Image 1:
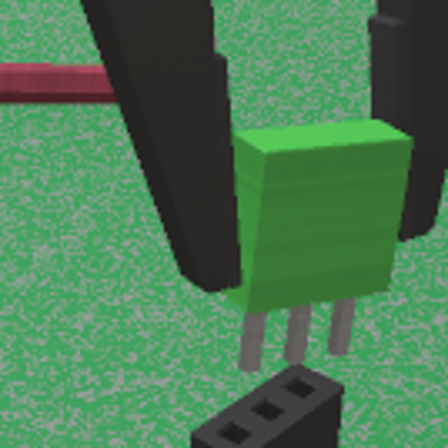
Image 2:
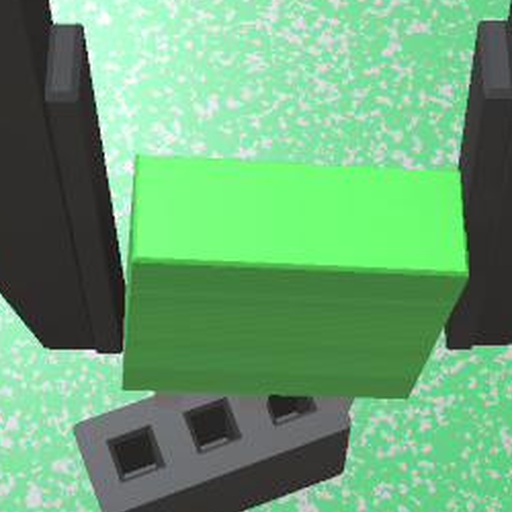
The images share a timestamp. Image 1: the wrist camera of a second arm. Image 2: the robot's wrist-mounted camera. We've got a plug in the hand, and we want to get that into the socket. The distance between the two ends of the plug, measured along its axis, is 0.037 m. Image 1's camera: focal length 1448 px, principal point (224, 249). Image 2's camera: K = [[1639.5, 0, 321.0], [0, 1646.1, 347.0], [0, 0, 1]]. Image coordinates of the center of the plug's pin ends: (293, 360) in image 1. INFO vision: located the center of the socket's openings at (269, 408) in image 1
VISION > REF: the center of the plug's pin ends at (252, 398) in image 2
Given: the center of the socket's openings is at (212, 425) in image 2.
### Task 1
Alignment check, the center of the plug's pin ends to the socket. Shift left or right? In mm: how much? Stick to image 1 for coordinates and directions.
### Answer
Left, 3.2 mm

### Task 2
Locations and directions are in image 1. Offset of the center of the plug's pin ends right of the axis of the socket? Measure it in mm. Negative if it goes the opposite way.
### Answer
+3.2

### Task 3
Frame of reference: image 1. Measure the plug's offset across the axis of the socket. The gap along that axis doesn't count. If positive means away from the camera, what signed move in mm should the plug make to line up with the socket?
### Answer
-2.4 mm

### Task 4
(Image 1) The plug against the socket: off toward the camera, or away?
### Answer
away

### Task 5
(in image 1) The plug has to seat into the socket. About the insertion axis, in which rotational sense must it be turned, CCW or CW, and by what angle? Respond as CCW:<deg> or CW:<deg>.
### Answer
CCW:21

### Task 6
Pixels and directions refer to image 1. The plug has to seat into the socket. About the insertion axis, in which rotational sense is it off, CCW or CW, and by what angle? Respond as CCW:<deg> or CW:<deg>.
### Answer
CW:21

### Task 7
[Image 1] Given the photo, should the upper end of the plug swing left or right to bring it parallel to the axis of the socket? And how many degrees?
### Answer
Left, 3°

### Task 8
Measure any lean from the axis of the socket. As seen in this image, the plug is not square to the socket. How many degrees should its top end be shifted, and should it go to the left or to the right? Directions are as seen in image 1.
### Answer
3 degrees, to the left

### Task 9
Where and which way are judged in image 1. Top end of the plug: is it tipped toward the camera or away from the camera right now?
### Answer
away
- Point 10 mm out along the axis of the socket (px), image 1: (272, 355)
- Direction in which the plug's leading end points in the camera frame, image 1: [-0.10, 0.91, 0.39]
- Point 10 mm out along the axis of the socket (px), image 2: (208, 393)
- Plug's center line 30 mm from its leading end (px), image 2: (291, 254)
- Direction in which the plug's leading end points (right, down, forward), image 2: [-0.14, 0.40, 0.90]
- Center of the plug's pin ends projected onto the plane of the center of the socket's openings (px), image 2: (252, 423)
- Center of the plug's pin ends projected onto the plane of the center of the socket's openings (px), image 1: (290, 401)
